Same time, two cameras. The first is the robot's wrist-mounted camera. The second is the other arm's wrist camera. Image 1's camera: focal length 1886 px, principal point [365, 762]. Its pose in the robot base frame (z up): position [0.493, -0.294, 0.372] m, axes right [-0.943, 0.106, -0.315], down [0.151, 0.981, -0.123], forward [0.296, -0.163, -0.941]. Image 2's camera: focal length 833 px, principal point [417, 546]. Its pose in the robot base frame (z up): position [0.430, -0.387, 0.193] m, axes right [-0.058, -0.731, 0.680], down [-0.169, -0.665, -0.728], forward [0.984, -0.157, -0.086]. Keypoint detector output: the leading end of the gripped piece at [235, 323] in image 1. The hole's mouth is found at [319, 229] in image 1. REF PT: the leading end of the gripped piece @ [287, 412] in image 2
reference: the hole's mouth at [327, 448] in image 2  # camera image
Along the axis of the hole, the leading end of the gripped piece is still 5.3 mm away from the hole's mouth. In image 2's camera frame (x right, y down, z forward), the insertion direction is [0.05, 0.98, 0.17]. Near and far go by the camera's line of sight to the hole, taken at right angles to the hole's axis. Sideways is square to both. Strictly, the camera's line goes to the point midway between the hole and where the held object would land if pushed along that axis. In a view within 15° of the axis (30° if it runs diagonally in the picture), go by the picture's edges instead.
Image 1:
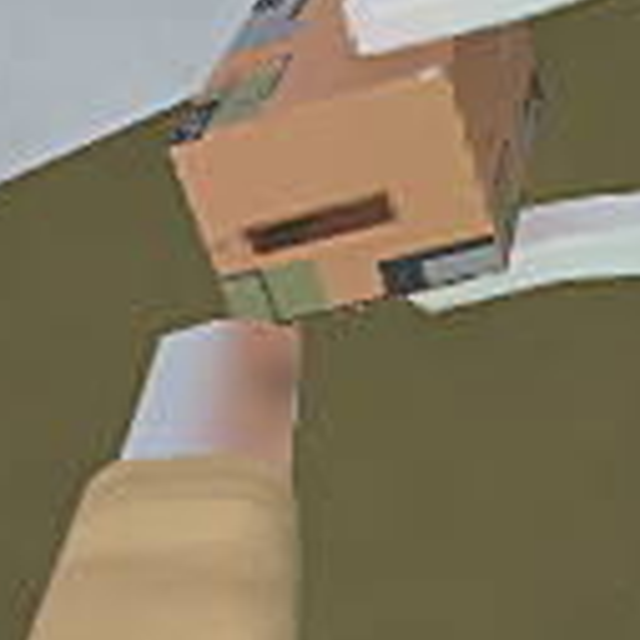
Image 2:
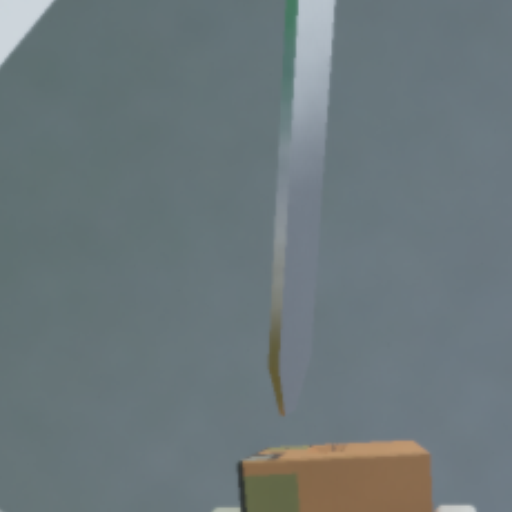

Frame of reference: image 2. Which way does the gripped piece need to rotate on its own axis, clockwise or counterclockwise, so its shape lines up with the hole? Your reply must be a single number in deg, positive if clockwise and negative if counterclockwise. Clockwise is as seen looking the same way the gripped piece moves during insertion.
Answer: -14
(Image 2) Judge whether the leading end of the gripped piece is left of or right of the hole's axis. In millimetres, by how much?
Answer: left, 5.4 mm
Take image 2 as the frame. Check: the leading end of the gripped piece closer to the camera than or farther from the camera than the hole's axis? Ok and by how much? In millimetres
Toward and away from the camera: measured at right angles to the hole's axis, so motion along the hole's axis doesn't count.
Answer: farther, 11.7 mm
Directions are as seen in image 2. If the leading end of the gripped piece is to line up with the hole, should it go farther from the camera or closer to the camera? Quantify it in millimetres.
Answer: closer, 11.7 mm
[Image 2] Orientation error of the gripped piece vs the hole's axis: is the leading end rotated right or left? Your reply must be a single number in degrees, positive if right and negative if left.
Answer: -7
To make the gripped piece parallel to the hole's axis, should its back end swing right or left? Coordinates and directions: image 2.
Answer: left
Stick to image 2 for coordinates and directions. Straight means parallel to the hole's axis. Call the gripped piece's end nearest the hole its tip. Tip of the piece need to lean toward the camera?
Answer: Yes
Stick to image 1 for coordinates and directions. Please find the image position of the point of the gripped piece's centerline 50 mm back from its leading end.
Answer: [208, 457]
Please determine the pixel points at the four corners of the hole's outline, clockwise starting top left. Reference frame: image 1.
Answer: [245, 234], [385, 198], [394, 224], [254, 260]
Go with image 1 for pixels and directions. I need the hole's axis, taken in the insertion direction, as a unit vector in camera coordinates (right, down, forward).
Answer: [0.14, -0.61, 0.78]
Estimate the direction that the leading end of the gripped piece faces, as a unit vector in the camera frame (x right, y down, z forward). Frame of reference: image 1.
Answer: [-0.01, -0.45, 0.89]
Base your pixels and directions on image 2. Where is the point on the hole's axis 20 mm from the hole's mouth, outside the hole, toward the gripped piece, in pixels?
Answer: [317, 304]
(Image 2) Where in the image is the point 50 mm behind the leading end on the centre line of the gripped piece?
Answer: [309, 43]
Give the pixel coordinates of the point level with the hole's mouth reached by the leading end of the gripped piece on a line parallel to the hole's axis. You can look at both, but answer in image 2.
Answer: [290, 446]
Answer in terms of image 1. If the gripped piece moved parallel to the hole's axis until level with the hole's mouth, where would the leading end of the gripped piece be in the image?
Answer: [244, 303]
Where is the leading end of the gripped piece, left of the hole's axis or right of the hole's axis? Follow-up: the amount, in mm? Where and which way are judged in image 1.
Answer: left, 4.3 mm
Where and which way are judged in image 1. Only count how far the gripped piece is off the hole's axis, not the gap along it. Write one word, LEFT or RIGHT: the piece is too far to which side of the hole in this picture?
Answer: LEFT
